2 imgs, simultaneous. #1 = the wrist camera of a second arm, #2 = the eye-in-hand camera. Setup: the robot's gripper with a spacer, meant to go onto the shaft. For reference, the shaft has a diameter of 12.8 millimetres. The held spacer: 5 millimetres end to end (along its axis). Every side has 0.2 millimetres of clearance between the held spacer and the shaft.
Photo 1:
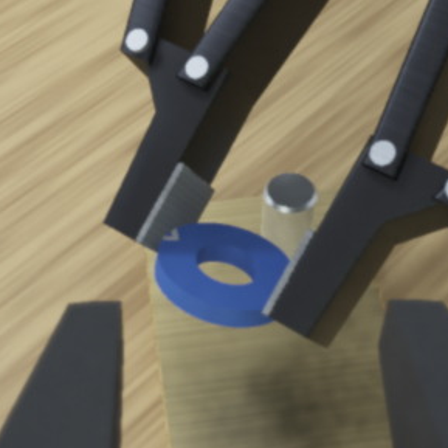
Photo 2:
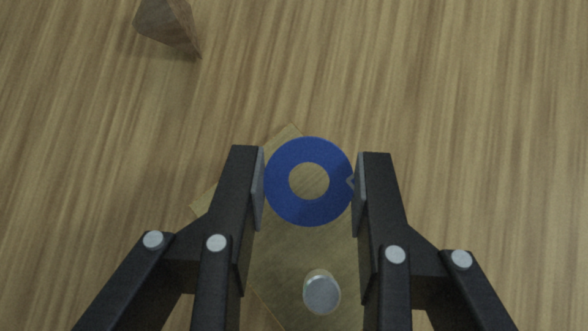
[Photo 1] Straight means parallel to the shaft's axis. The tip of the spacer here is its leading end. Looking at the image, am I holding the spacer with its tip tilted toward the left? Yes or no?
Yes
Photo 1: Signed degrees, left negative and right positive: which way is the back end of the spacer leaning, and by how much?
+12°
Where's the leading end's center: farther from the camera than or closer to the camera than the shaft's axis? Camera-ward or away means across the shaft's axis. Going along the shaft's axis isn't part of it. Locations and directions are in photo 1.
Closer
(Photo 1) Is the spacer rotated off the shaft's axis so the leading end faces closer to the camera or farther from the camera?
Closer
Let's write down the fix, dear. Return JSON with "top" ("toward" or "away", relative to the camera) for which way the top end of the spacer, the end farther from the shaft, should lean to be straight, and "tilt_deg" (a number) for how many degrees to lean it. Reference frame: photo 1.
{"top": "toward", "tilt_deg": 17}
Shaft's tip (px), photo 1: (290, 189)
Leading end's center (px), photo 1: (222, 281)
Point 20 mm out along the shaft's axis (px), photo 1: (295, 128)
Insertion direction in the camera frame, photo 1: [0.01, 0.62, 0.78]
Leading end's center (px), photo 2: (309, 179)
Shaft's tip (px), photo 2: (322, 295)
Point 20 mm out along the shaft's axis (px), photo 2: (324, 306)
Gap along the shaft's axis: 10 mm
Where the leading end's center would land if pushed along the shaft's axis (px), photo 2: (309, 184)
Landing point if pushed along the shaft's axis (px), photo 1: (222, 308)
